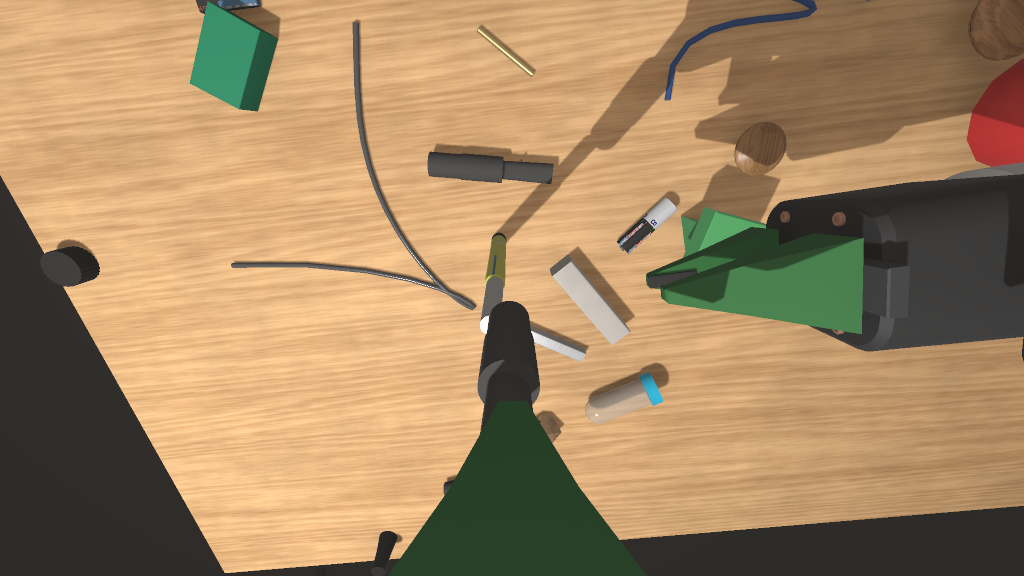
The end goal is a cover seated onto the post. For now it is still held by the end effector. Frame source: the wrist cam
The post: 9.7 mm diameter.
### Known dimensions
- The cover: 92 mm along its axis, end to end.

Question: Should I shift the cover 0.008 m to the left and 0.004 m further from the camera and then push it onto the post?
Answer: No. Swing the cover's tail end 3 deg further from the camera, pivoting on its leading end. Then make that move, and guide it straight on.
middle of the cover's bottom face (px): (509, 319)
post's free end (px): (490, 325)
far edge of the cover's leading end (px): (508, 338)
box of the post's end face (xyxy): [479, 315, 501, 335]
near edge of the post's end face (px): (491, 315)
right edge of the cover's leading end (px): (529, 320)
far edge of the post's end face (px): (490, 335)
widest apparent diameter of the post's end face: 22 px
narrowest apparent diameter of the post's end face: 19 px
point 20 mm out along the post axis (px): (488, 347)
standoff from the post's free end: 0.002 m
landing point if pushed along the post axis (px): (509, 317)
